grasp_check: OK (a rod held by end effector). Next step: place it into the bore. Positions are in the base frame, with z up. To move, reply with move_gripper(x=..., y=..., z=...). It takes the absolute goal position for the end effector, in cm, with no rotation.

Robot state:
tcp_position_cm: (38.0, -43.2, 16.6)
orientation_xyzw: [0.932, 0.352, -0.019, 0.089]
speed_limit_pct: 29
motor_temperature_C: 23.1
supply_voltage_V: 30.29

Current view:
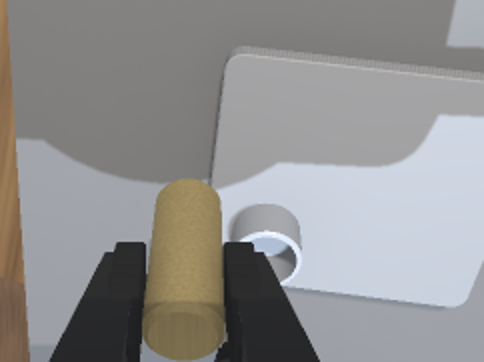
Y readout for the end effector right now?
-43.2
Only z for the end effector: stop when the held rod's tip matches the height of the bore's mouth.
move_gripper(x=38.0, y=-43.2, z=15.3)
